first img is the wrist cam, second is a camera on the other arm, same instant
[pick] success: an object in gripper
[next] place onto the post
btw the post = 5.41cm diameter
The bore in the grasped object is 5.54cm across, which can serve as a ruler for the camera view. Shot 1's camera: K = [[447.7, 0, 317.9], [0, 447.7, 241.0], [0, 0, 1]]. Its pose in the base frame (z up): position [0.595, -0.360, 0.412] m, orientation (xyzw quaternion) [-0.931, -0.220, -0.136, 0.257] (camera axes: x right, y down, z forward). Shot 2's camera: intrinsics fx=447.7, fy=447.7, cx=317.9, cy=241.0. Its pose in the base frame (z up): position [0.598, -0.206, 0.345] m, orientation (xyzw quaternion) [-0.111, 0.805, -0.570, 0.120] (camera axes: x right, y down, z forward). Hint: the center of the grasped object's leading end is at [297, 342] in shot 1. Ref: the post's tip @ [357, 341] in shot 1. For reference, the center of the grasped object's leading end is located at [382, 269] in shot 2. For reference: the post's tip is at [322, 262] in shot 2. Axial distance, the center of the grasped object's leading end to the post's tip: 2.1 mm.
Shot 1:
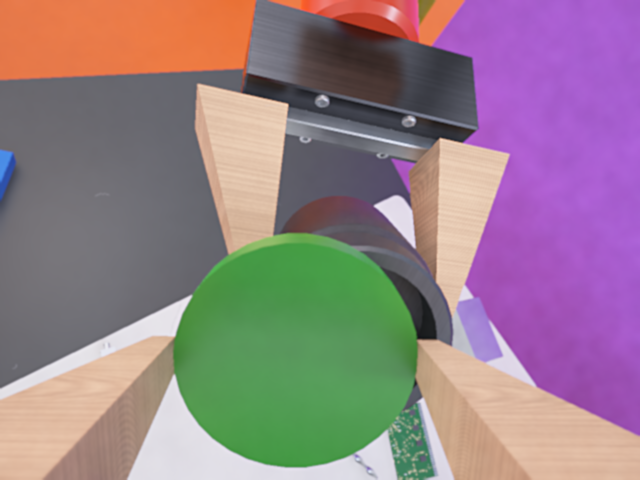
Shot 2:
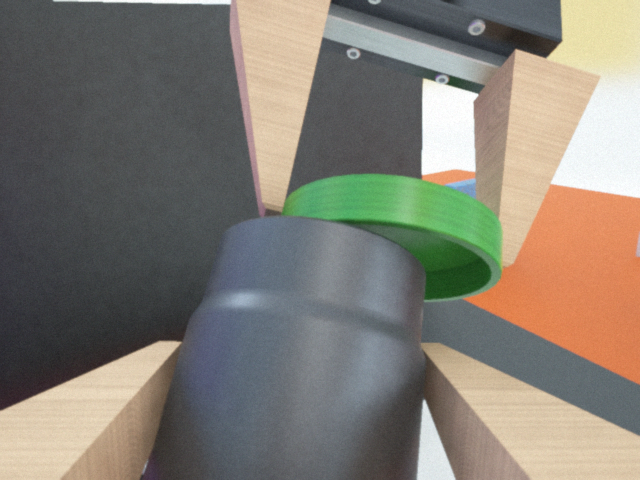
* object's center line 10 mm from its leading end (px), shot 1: [296, 359]
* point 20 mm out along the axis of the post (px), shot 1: [366, 380]
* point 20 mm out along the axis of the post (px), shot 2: [334, 197]
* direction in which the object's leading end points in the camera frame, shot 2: [-0.17, 0.91, -0.37]
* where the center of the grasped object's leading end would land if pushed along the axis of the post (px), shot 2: [381, 276]
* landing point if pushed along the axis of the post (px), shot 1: [297, 338]

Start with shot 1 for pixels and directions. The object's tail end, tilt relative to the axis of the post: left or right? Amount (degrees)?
right, 1 deg

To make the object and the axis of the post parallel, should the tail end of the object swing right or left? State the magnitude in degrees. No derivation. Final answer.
left, 1 deg

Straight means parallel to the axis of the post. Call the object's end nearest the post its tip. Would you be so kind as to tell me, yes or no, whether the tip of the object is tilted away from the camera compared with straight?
Yes

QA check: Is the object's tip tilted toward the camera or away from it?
The tip is tilted 2° away from the camera.

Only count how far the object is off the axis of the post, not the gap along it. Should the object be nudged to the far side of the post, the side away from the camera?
Yes

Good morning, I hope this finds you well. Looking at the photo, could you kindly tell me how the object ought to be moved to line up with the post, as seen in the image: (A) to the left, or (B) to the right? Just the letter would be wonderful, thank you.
B

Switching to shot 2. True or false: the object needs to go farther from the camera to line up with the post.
False

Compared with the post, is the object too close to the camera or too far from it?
Too far
